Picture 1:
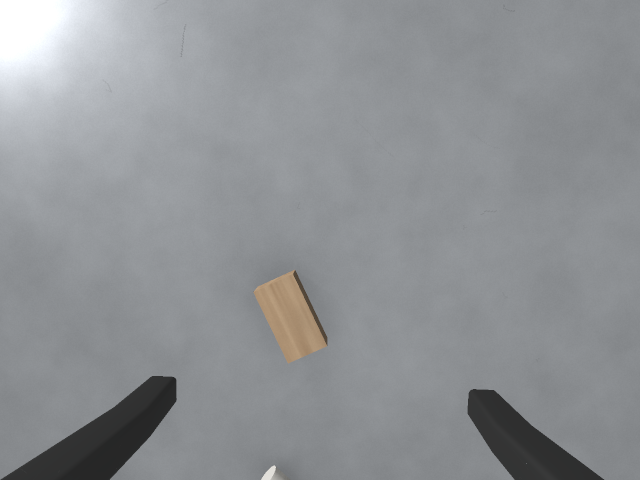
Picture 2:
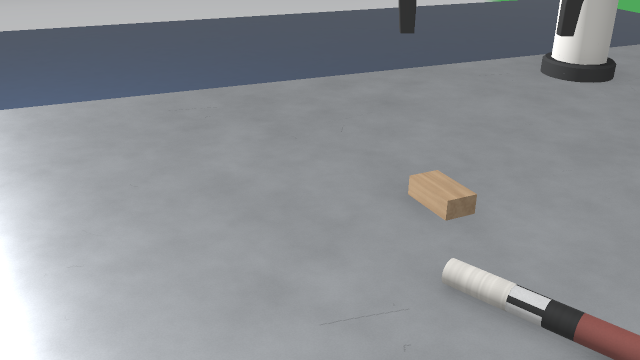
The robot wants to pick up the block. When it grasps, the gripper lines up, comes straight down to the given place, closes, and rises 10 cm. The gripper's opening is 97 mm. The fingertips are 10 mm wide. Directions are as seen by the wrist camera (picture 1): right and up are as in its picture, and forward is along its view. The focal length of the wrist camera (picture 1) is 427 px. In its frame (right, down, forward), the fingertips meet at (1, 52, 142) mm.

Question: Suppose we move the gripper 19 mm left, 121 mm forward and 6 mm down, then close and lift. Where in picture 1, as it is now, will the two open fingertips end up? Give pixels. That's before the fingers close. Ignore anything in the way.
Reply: (211, 330) and (368, 337)

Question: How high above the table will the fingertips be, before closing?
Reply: 6 mm

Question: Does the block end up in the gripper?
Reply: Yes
